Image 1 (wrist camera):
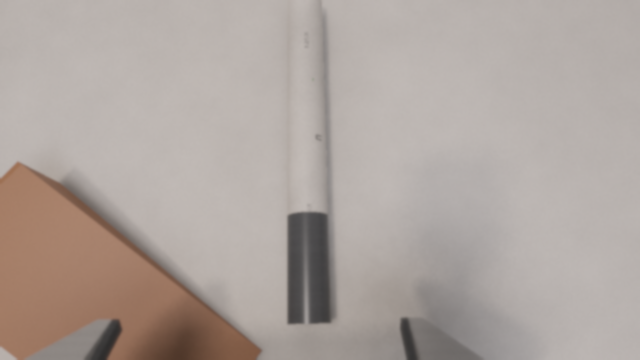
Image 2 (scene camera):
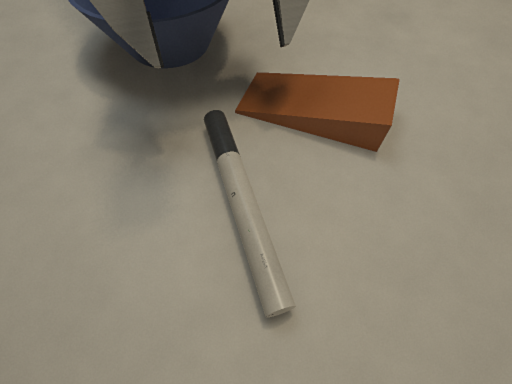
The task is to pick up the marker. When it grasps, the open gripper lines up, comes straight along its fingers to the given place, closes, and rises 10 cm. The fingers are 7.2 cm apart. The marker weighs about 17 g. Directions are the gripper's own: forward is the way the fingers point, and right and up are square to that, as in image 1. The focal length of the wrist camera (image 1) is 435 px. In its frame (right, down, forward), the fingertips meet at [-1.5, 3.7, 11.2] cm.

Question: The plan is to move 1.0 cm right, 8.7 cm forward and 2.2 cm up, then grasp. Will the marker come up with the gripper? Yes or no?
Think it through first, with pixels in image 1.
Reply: Open fingertips: [220, 126] and [394, 125]
Their height above the table: 1.0 cm
Way in: clear.
The fingers overlap it by 1.0 cm from their tips.
Width at the pads: 1.5 cm
Once gripped, the pads press on it about 5° from head-on.
Weight: about 17 g
Center of mass: [306, 145]
The pads can hold that.
Answer: Yes
